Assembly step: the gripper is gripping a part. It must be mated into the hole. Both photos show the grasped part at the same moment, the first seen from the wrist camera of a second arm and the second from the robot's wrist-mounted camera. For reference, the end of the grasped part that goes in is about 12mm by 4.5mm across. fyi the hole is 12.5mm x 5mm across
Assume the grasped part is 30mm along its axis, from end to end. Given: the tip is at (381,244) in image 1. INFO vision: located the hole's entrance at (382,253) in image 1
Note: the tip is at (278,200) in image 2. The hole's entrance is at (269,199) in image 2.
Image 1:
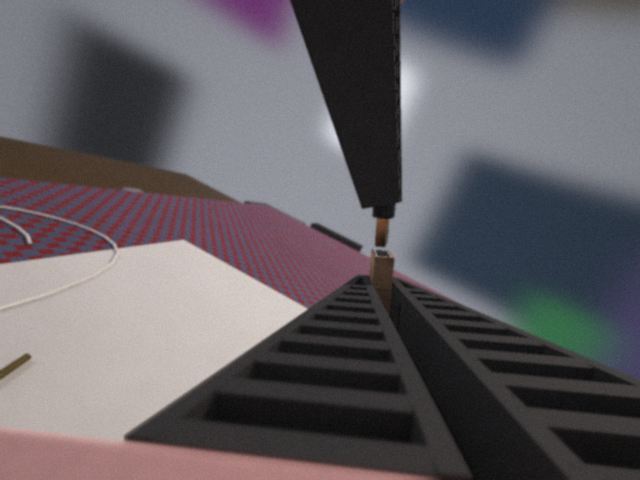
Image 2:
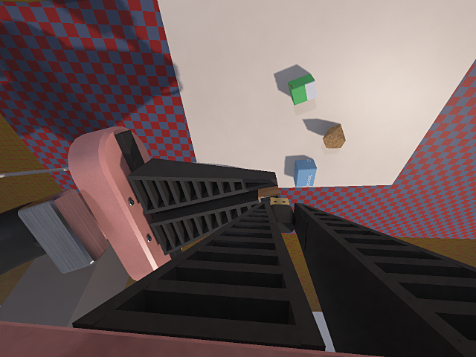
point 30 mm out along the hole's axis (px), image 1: (388,179)
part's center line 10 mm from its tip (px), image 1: (383,221)
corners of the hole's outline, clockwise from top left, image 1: (374,249), (386,250), (390,257), (377,256)
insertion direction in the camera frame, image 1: [-0.05, 0.98, 0.17]
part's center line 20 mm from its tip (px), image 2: (281,217)
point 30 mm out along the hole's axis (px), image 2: (272,226)
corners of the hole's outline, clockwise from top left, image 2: (260,198), (278,195), (279,201), (261,204)
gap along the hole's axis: 2 mm
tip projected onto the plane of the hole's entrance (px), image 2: (278,198)
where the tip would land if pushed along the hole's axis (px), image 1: (380,250)

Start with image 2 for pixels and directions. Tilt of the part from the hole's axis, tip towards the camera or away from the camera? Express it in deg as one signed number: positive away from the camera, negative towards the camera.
0.4

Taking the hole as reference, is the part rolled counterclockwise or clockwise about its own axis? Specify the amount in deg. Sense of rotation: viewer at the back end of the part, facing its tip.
13.3° clockwise

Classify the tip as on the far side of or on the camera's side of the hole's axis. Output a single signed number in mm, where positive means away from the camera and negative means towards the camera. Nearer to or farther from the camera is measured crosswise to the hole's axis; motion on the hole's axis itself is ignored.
0

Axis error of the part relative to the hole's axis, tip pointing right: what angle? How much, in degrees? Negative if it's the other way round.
-0.2

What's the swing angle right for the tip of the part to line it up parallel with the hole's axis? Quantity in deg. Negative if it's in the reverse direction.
0.2

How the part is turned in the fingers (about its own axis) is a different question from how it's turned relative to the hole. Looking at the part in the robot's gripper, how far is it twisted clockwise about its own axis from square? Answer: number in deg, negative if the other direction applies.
0.0

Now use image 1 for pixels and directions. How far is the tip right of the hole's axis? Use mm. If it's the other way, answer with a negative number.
-1

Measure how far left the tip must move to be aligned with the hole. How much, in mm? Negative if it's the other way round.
-1
